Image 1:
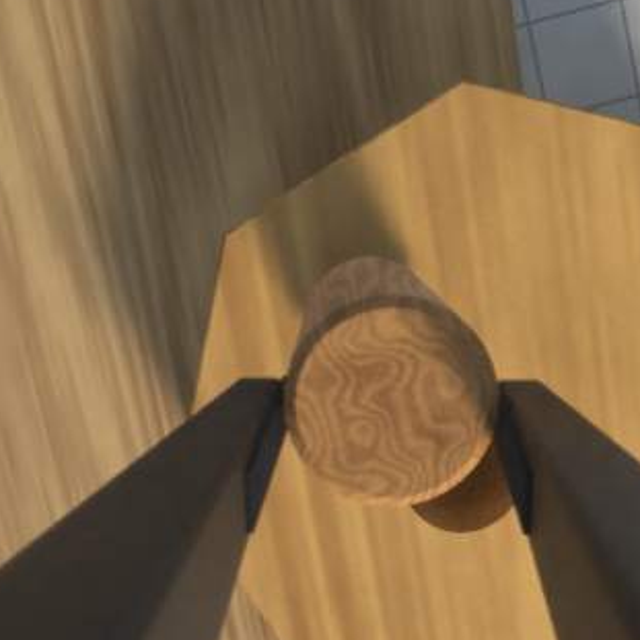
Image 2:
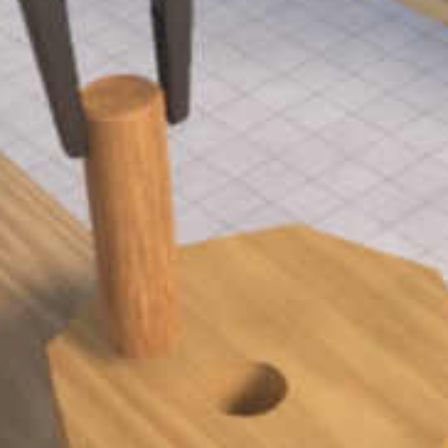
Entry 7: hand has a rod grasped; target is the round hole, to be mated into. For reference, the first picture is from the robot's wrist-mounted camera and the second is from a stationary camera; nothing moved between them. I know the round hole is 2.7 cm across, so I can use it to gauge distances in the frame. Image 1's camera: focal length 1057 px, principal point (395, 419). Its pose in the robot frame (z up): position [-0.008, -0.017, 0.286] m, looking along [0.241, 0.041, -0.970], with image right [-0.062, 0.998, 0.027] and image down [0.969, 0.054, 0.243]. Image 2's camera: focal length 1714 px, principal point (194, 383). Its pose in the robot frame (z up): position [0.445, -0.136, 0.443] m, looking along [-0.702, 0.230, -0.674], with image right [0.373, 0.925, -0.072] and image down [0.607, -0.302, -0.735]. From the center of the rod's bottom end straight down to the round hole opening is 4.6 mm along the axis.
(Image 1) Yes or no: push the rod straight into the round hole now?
No. Swing the rod's rear end 2.4 deg toward the bottom of the picture, pivoting on its leading end. Shift the rod 20 mm to the right and 35 mm toward the bottom of the picture. Then guide it straight in.
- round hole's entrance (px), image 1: (462, 475)
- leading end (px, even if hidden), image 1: (370, 320)
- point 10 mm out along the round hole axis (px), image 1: (466, 489)
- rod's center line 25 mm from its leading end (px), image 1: (374, 335)
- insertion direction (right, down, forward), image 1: [-0.03, -0.24, 0.97]
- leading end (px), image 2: (145, 336)
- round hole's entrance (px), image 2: (246, 388)
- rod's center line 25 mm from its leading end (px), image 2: (138, 276)
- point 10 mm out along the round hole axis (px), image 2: (244, 365)
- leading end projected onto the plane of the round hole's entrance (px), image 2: (146, 347)
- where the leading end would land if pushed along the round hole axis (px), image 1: (369, 317)
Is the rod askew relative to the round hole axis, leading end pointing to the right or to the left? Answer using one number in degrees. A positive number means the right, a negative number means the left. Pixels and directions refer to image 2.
-0.5
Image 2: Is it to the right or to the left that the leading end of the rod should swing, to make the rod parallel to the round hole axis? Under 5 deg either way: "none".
none
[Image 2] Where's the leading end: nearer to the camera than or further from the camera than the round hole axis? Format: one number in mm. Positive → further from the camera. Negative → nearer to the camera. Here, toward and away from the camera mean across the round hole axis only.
+25
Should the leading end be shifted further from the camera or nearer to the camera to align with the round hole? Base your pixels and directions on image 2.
nearer
